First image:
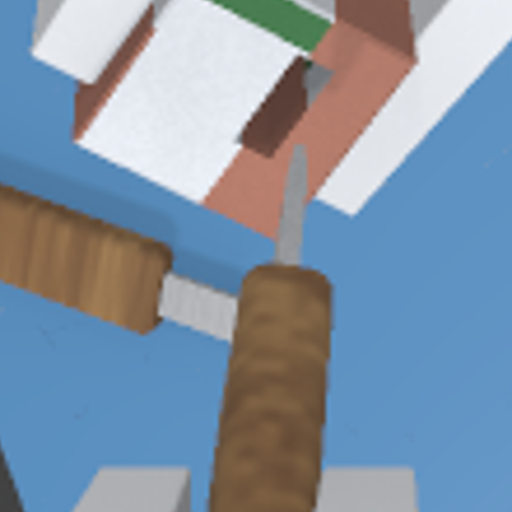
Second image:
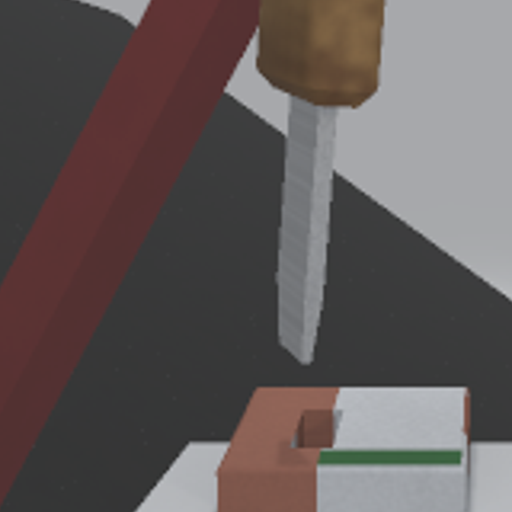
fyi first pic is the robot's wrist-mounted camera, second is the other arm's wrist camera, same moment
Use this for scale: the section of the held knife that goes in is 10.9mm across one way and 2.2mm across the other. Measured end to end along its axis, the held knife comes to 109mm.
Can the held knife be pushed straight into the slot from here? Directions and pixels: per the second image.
No. Swing the held knife's tail end 6 degrees to the left, pivoting on its tip. Turn it 24 degrees clockwise, as seen from its tail end. Move the held knife 2 mm to the right and 3 mm nearer to the camera. Then push it straight in.
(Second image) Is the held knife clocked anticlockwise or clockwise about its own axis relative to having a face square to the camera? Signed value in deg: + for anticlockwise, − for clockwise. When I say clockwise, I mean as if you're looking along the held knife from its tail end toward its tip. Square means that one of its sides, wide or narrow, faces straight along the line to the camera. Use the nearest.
18
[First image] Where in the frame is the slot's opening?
[283, 107]
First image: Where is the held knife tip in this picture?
[294, 178]
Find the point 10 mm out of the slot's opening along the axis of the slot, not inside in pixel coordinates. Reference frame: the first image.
[286, 157]
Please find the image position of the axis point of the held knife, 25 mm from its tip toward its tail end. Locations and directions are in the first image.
[280, 313]
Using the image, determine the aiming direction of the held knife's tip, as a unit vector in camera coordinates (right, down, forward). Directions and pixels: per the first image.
[0.00, -0.54, 0.84]
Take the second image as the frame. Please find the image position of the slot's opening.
[317, 428]
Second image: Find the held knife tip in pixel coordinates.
[294, 352]
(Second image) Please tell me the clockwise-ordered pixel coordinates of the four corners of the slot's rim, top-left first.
[303, 409], [343, 409], [332, 448], [289, 448]
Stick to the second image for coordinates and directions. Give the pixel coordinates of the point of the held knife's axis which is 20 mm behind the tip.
[306, 186]
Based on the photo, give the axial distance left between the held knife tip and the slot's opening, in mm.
8
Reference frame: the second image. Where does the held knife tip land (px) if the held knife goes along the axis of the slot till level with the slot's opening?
[296, 420]
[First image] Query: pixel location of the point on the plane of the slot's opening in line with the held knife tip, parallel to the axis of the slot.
[291, 136]
